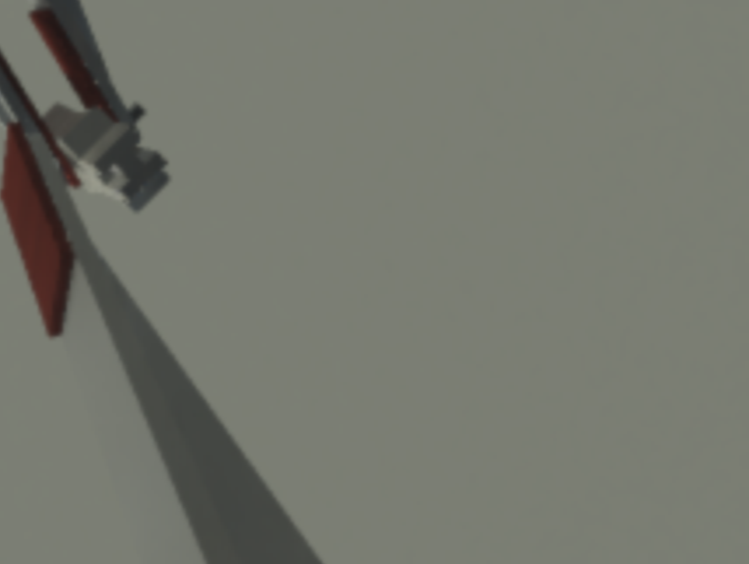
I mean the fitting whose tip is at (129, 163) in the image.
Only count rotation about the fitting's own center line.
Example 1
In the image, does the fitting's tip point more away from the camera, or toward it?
Toward

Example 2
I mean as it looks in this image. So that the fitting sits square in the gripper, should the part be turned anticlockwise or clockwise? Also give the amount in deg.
13° clockwise

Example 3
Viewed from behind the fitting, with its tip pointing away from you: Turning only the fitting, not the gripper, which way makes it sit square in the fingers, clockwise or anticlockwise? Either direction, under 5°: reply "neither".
Anticlockwise
